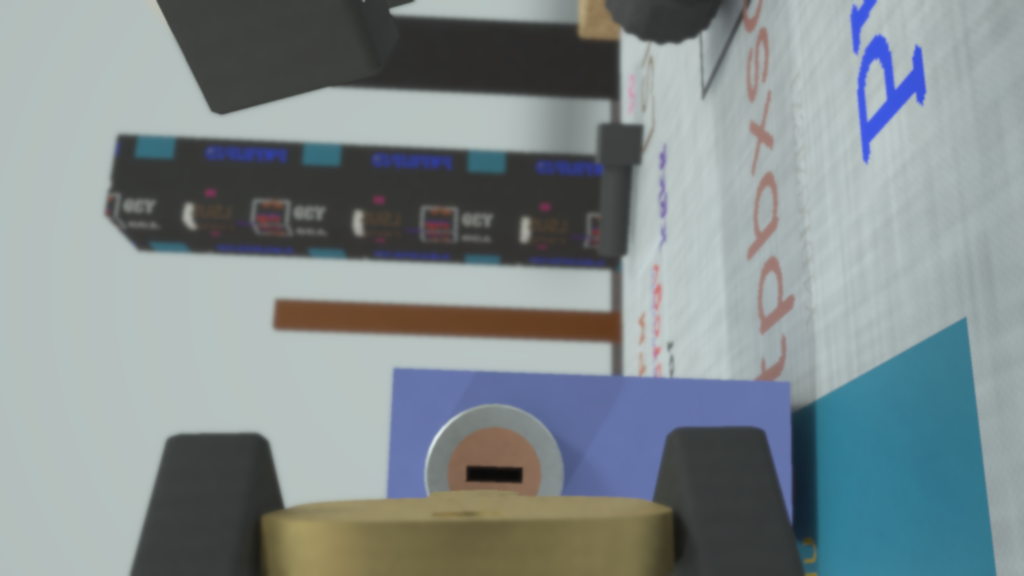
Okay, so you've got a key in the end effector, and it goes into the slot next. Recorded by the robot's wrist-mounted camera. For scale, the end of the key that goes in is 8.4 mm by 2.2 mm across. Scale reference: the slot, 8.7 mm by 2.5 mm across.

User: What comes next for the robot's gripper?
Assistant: Roll the key 3° clockwise, as seen from its rear end. Shift the key 2.8 mm right and 0.9 mm toward the top of the picture. Then push it straight in.
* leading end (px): (480, 501)
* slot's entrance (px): (494, 474)
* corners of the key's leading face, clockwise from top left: (466, 490), (493, 489), (493, 513), (466, 513)
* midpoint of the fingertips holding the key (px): (469, 473)
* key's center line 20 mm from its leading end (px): (475, 516)
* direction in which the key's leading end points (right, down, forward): [-0.02, 0.16, 0.99]
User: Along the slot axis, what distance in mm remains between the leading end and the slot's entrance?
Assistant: Hard to tell from nearly end-on: probably 54 to 70 mm. A side view would help.
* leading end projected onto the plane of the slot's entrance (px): (476, 480)
